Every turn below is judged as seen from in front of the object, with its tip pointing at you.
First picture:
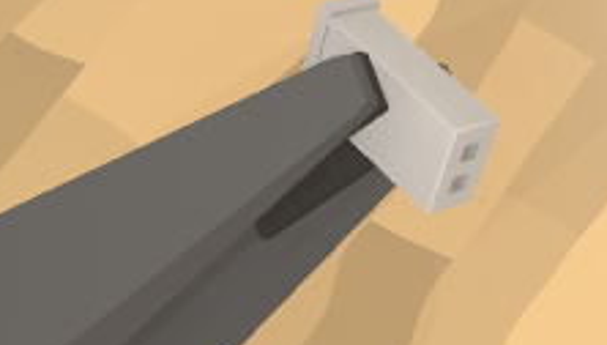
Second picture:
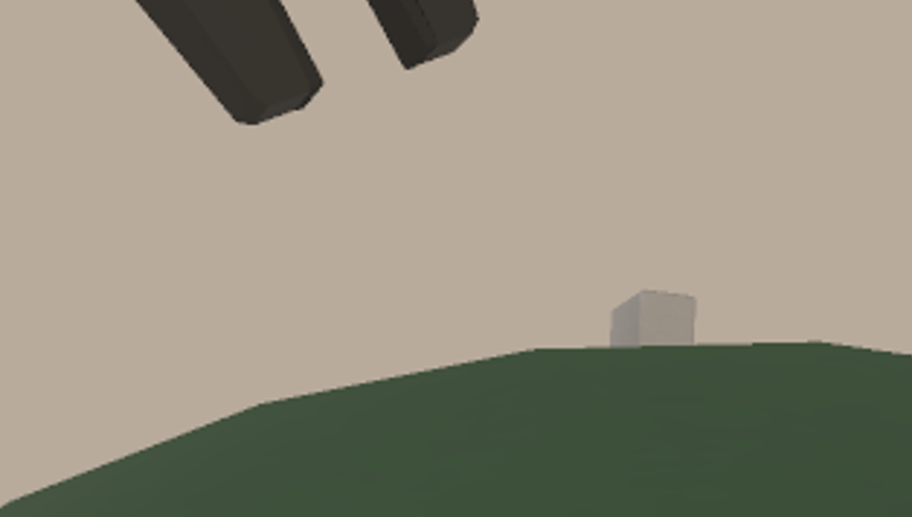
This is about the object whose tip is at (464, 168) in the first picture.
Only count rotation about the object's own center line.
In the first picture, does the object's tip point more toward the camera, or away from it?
Toward
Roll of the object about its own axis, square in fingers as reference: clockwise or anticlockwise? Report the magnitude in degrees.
17.2° anticlockwise
